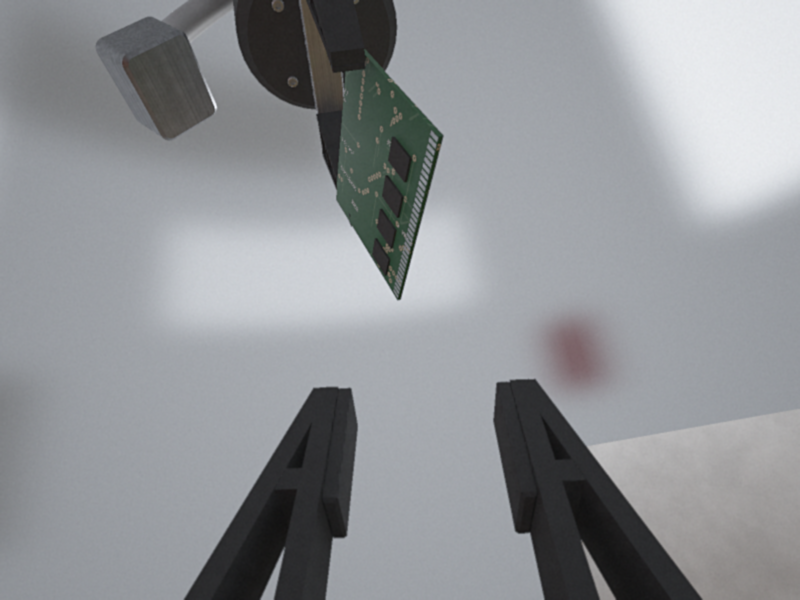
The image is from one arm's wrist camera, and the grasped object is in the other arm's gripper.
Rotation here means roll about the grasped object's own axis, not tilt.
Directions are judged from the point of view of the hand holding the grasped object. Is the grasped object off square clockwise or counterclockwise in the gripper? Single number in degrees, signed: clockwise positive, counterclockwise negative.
-11
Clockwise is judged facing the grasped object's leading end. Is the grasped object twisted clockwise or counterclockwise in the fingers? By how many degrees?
clockwise, 11°
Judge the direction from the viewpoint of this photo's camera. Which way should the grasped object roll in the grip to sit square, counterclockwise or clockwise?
counterclockwise
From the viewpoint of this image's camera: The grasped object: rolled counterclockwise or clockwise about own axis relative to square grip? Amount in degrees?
clockwise, 11°
